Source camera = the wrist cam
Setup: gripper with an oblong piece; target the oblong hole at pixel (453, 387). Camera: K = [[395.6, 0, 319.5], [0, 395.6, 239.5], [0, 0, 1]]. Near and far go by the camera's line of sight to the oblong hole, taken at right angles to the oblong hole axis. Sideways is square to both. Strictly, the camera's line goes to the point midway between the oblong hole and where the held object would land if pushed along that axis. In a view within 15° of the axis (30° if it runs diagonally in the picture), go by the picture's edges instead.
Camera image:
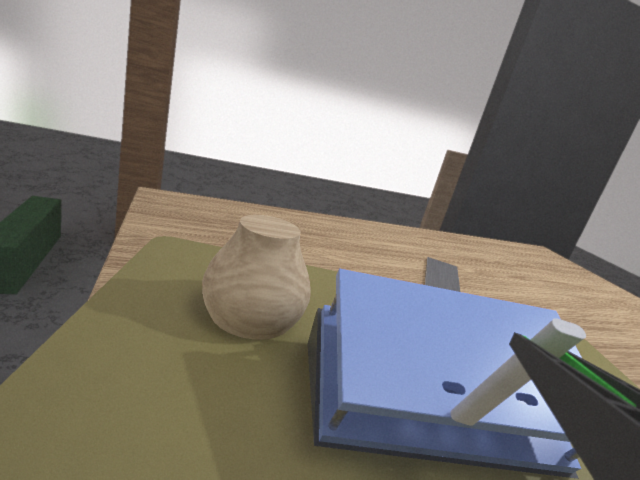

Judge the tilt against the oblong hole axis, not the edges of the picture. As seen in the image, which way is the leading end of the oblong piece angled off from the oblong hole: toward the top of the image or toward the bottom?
top

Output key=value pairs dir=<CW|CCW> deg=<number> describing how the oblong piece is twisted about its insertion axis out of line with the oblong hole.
dir=CW deg=9

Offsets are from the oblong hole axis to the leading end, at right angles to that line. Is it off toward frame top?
No

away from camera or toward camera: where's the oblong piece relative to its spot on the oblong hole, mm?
toward camera, 10.6 mm

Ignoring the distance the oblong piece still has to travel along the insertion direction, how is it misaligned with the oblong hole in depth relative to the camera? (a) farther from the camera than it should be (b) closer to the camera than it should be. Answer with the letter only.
b

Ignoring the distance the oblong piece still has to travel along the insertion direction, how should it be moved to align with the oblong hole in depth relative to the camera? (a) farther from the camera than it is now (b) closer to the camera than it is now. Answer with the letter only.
a
